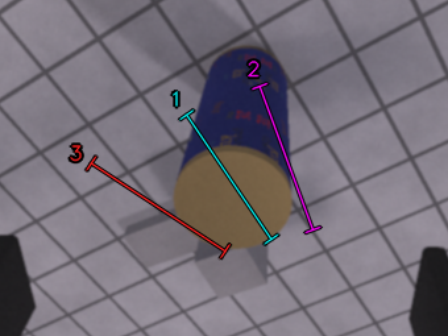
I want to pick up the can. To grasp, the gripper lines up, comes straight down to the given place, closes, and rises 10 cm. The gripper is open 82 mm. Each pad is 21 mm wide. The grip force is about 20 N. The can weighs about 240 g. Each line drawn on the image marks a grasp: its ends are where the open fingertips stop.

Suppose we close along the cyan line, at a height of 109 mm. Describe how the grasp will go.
It's held firmly, and lifts cleanly.
